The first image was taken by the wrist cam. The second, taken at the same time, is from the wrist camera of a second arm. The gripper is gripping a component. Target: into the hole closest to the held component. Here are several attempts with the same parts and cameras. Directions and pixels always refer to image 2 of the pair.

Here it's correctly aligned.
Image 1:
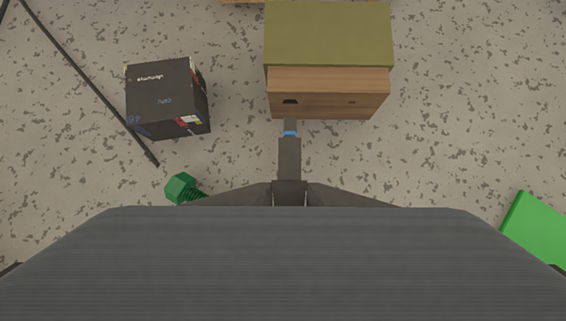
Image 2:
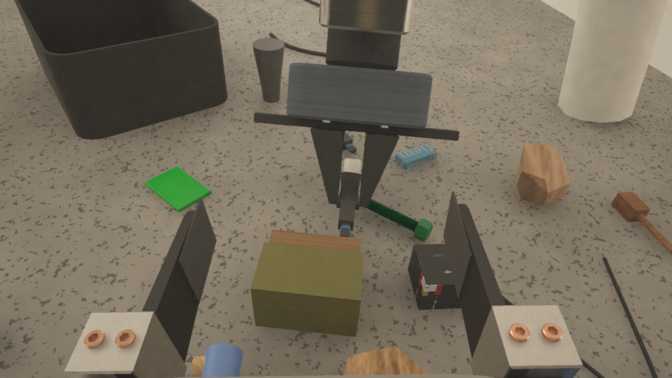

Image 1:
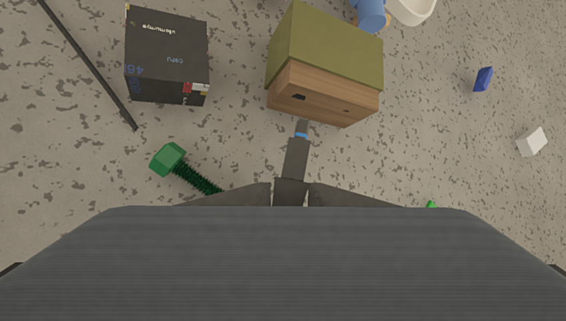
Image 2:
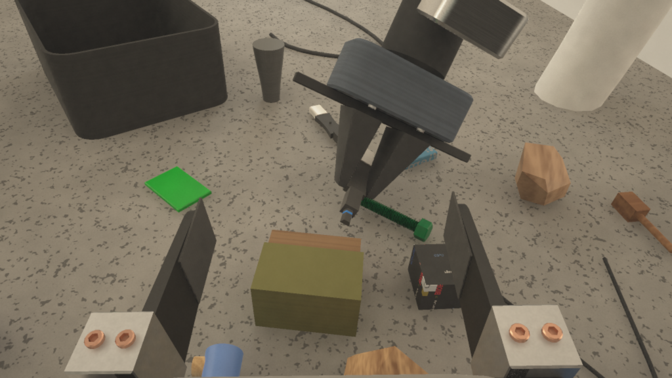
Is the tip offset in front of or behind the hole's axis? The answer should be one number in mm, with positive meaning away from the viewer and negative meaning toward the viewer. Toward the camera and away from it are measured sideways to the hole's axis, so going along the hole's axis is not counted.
-6

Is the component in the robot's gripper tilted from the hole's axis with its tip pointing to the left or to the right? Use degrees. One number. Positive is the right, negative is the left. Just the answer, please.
-7

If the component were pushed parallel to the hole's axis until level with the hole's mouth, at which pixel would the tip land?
x=343, y=240

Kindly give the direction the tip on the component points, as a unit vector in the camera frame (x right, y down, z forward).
[-0.22, 0.62, -0.75]
